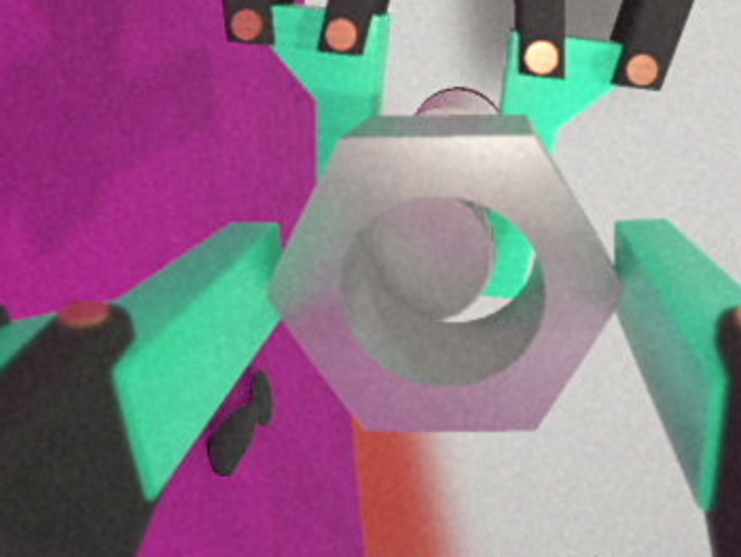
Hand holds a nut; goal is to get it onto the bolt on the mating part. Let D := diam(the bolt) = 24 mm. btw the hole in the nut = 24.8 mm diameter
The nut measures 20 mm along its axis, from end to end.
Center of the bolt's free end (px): [417, 256]
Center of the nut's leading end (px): [451, 245]
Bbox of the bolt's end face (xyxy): [346, 186, 489, 321]
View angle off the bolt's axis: 20°
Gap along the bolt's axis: 1.6 mm
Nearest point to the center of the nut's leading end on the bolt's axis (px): [416, 259]
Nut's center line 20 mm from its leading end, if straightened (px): [441, 295]
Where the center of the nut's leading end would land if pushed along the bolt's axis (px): [452, 241]
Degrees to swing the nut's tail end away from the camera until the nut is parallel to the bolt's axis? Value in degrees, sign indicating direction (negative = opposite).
0
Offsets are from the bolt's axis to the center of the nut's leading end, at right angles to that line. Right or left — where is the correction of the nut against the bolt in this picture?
Left
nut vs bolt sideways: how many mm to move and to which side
4.5 mm, left
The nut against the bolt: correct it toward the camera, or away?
away
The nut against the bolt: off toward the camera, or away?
toward the camera
